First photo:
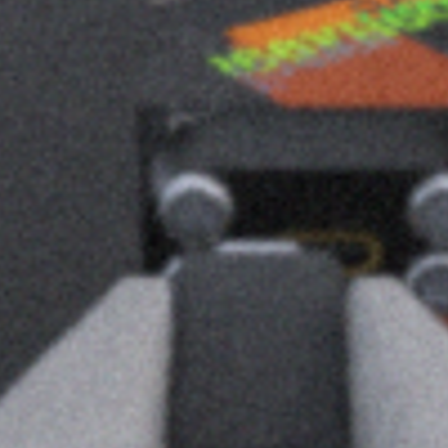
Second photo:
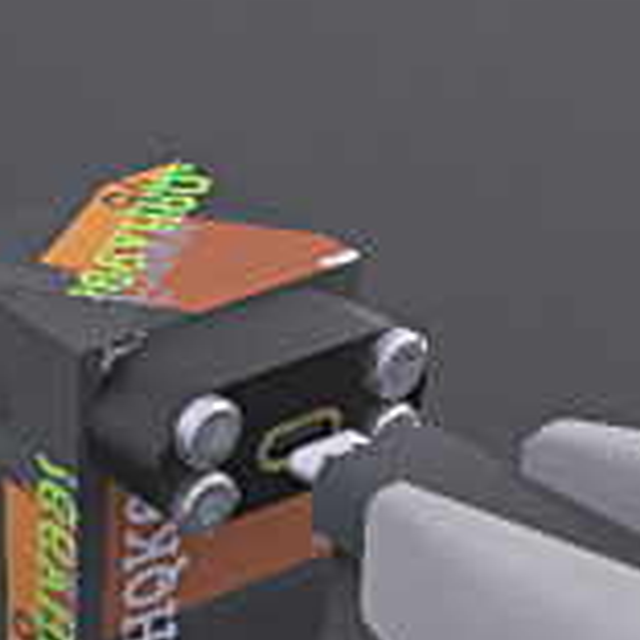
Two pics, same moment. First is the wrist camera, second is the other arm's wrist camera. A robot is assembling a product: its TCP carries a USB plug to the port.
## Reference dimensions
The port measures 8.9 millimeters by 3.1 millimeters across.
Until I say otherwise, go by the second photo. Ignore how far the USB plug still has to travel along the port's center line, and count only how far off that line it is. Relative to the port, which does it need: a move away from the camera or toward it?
away
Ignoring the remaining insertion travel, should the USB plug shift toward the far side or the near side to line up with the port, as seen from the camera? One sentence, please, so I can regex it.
It should shift toward the far side.
